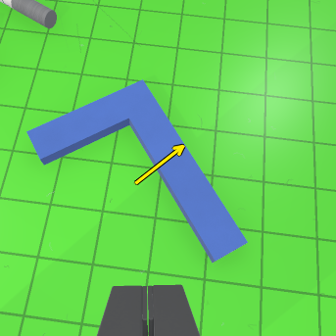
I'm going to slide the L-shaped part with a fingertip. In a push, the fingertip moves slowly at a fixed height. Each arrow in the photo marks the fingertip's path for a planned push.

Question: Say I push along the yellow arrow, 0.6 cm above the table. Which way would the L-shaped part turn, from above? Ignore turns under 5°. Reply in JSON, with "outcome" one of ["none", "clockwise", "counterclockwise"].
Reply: {"outcome": "counterclockwise"}

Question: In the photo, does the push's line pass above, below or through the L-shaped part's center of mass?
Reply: Below it

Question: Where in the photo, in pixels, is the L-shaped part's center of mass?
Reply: (142, 152)

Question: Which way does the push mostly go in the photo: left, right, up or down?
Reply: right
